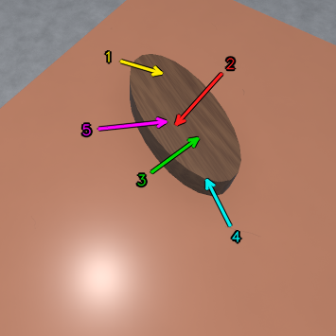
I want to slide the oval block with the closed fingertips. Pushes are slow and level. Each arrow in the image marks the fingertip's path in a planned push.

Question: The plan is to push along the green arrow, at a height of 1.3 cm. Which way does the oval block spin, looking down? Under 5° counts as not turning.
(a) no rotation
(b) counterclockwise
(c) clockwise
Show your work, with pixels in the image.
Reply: The push goes from [152, 172] to [197, 138].
In the image, it goes mostly right.
The center of mass is at [179, 119].
The push's line passes below the center of mass.
Pushing right, below the center of mass, turns it counterclockwise.
Answer: b
